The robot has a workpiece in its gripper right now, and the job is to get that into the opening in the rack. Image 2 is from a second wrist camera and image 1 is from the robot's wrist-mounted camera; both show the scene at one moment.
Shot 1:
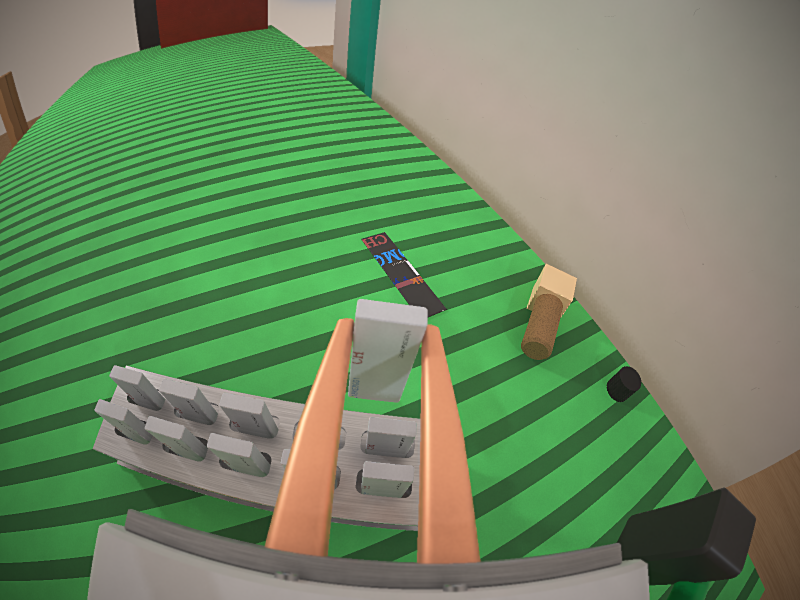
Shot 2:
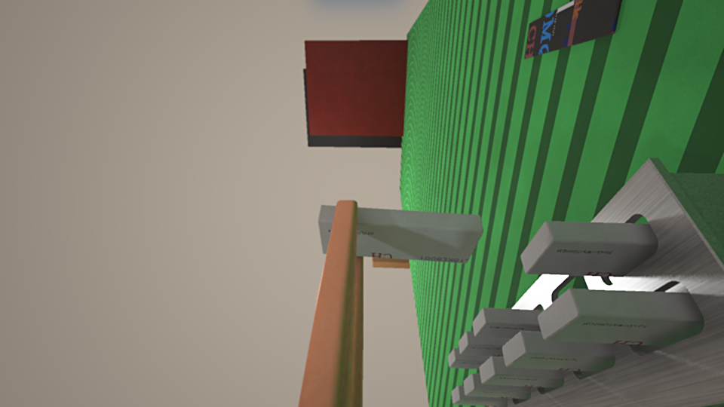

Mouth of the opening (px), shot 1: (319, 435)
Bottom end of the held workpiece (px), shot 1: (374, 392)
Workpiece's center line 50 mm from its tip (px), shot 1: (391, 316)
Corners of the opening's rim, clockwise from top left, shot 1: (295, 419), (347, 427), (343, 451), (290, 442)
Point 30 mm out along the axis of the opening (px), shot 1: (313, 412)
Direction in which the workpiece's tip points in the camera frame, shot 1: [-0.16, 0.65, 0.75]
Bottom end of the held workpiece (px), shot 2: (473, 240)
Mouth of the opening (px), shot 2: (568, 296)
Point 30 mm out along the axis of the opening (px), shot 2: (487, 293)
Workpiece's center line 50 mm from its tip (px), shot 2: (328, 230)
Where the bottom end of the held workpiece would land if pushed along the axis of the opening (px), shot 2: (594, 244)
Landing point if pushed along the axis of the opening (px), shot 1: (370, 426)
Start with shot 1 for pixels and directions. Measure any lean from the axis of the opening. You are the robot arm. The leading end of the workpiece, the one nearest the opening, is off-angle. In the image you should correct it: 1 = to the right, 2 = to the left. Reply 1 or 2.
1
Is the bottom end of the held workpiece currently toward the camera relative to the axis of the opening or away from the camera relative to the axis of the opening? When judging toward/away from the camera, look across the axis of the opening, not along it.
Away
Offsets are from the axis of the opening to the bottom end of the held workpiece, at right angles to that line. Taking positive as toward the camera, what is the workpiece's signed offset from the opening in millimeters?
-3 mm
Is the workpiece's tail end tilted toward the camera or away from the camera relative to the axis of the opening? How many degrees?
0 degrees
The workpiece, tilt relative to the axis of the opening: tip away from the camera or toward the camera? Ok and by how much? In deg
0 degrees
